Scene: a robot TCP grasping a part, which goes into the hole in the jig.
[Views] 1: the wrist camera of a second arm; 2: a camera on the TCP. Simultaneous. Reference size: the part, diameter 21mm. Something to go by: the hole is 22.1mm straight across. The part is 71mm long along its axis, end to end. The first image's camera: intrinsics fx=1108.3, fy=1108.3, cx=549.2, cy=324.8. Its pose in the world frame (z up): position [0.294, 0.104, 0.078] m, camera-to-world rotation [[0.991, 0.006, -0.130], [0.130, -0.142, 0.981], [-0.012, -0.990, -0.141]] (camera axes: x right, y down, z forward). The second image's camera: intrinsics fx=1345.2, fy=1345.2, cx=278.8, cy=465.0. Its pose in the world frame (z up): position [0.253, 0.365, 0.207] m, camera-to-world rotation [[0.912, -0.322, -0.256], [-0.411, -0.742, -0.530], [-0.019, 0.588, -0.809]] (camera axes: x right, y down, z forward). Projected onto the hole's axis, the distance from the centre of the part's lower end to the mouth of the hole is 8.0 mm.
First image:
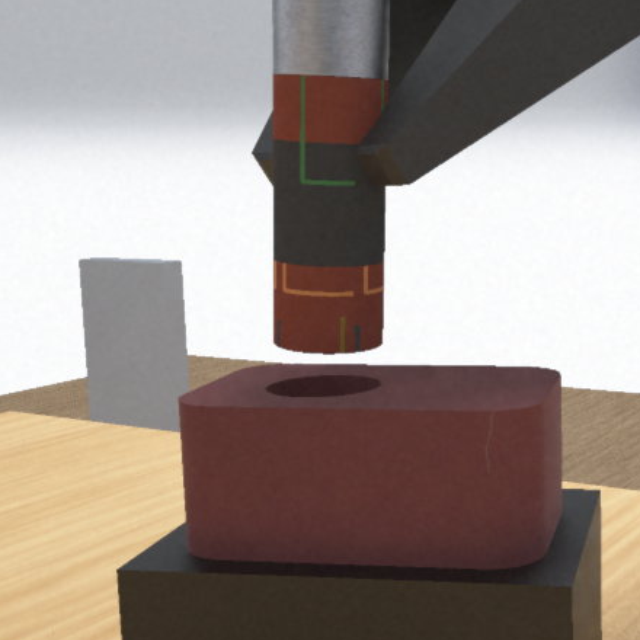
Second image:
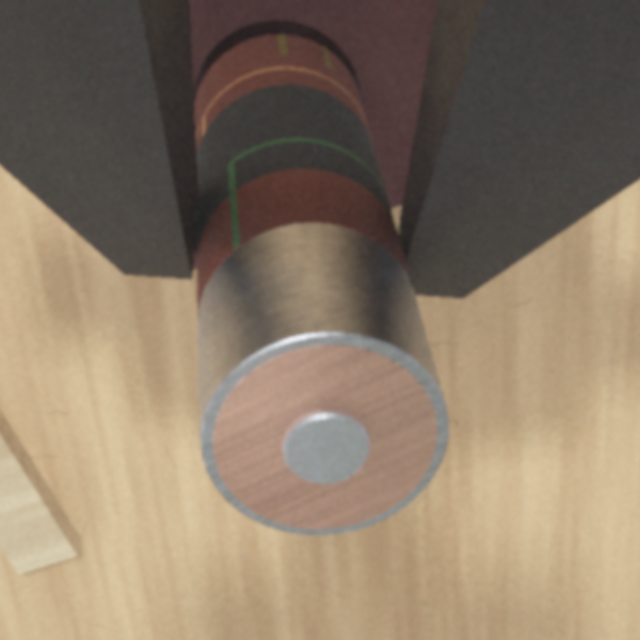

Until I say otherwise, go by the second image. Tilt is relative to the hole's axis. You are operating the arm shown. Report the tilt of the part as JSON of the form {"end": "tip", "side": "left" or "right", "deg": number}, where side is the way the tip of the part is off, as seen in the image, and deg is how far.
{"end": "tip", "side": "left", "deg": 5}
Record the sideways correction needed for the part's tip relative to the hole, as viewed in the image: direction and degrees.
Right, 5°
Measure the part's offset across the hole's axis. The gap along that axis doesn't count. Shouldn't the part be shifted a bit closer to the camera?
No
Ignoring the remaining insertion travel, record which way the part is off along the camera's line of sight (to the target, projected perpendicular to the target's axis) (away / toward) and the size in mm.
Toward, 1.5 mm
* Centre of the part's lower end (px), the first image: (328, 343)
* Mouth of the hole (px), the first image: (324, 385)
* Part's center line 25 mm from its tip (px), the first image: (329, 214)
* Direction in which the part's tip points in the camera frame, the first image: [-0.05, 0.98, 0.19]
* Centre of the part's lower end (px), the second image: (277, 116)
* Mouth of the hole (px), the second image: (277, 104)
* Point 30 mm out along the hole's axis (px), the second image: (271, 203)
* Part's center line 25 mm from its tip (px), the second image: (290, 204)
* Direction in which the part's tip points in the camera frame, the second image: [-0.06, -0.60, 0.80]
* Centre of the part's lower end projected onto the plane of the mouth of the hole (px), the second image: (278, 93)
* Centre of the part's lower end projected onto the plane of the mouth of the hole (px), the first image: (330, 384)
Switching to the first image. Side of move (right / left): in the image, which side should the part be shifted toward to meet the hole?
Left
